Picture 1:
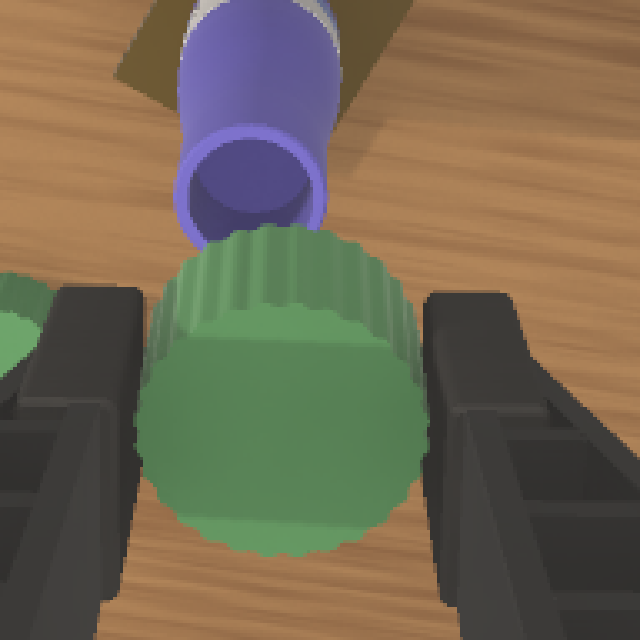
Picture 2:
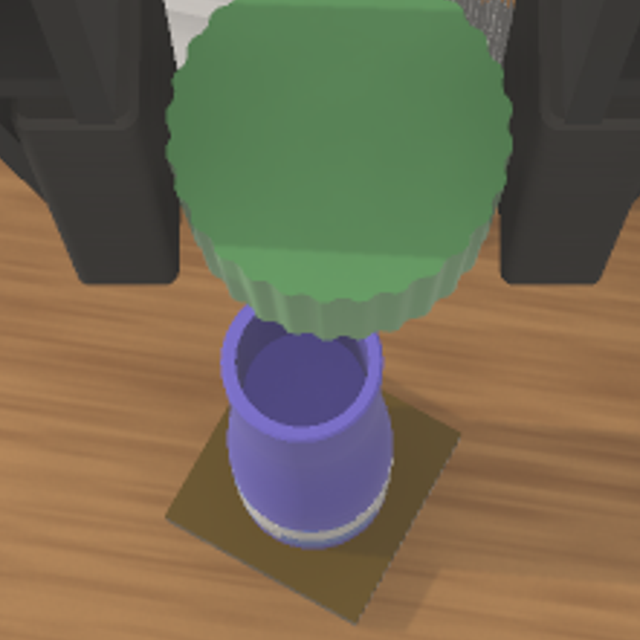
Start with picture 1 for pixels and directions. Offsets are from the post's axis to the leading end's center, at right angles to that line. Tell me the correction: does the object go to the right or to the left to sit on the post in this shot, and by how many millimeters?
To the left, 4 millimeters

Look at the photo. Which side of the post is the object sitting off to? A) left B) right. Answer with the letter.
B

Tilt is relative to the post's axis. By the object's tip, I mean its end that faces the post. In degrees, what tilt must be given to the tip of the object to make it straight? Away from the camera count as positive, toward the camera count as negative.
+4.5°

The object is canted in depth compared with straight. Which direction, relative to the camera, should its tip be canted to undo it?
Away from the camera

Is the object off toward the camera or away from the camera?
toward the camera
